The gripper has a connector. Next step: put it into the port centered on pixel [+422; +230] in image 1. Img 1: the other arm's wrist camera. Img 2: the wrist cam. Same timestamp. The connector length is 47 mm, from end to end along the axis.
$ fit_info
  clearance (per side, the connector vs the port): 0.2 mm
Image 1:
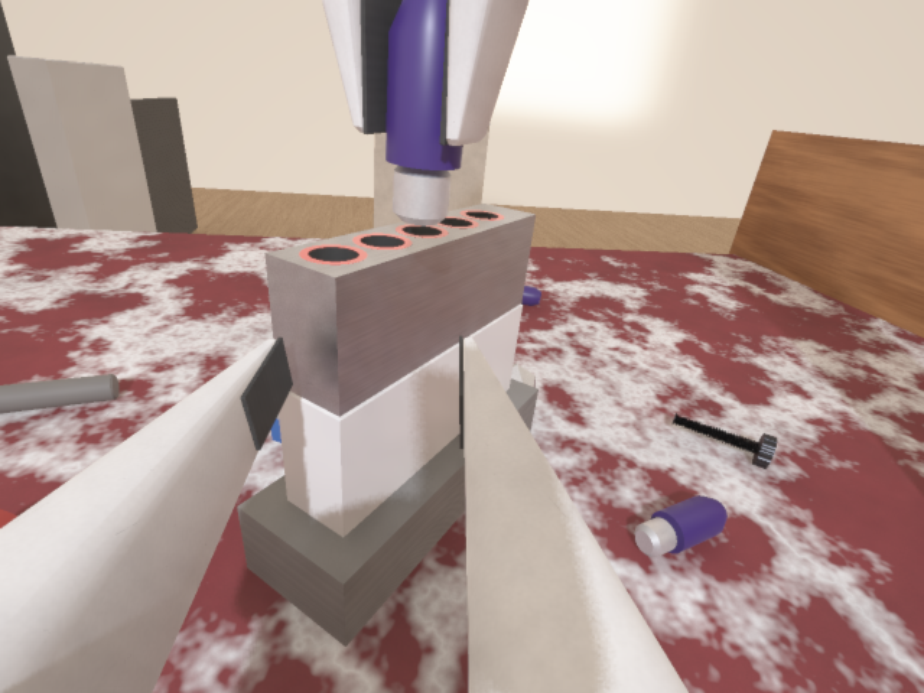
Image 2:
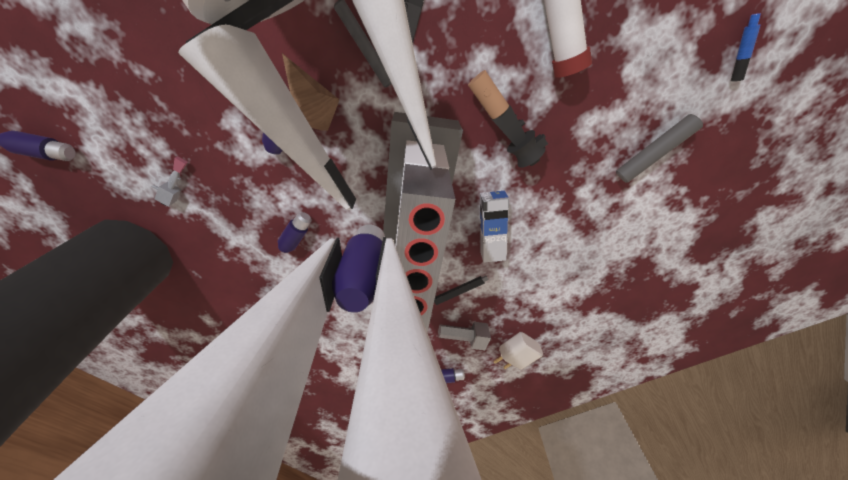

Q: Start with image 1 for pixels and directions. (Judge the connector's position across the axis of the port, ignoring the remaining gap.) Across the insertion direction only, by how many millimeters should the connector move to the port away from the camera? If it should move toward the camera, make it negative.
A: +48 mm

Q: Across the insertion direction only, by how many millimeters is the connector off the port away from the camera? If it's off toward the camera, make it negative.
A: -48 mm

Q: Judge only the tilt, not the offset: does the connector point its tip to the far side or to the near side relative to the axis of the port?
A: Far side

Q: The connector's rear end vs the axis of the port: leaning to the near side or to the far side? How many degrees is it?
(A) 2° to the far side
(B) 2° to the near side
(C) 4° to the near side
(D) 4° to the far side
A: B

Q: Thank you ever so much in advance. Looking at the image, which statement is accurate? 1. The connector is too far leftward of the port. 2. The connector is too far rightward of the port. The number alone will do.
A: 1

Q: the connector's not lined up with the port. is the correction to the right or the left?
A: to the right

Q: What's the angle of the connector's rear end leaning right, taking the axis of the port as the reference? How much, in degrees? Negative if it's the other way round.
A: +1

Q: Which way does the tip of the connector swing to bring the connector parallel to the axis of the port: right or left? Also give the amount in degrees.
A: Right, 1°
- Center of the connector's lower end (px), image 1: [419, 220]
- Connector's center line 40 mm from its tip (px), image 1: [431, 37]
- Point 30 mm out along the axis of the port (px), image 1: [426, 140]
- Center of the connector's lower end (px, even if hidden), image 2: [371, 234]
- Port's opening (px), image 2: [416, 281]
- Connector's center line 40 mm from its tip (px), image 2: [355, 288]
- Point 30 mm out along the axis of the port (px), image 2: [416, 318]
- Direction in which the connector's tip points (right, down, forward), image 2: [0.01, -0.54, 0.84]
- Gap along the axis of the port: 15 mm
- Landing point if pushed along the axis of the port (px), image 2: [374, 220]
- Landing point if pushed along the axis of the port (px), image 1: [417, 274]

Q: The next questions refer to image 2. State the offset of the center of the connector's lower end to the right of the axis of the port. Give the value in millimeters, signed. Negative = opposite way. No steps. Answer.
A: -27

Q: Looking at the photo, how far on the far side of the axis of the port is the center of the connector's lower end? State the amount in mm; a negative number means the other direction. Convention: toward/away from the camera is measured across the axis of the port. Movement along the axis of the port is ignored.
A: -39

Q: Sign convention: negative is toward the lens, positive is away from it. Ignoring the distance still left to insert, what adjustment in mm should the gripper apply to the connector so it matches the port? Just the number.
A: 39
